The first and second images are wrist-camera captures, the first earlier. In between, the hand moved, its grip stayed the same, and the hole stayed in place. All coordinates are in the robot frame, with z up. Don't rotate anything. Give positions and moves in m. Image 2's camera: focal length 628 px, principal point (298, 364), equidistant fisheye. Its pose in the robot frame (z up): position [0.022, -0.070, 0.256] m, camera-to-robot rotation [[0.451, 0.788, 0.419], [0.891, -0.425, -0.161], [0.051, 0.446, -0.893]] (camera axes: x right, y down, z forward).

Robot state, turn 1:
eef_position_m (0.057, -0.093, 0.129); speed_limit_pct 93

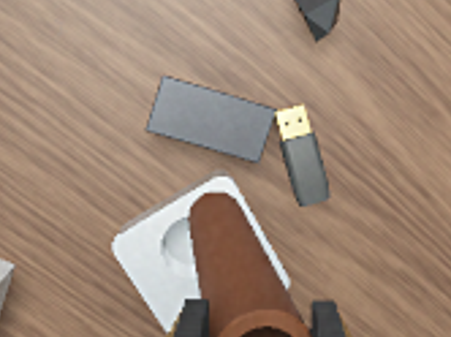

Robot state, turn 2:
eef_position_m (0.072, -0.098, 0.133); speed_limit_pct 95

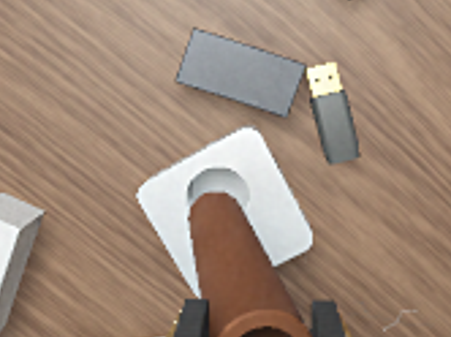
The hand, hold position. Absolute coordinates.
(0.072, -0.098, 0.133)
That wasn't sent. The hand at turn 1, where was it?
(0.057, -0.093, 0.129)
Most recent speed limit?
95%
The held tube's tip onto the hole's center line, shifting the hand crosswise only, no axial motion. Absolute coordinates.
(0.067, -0.095, 0.133)
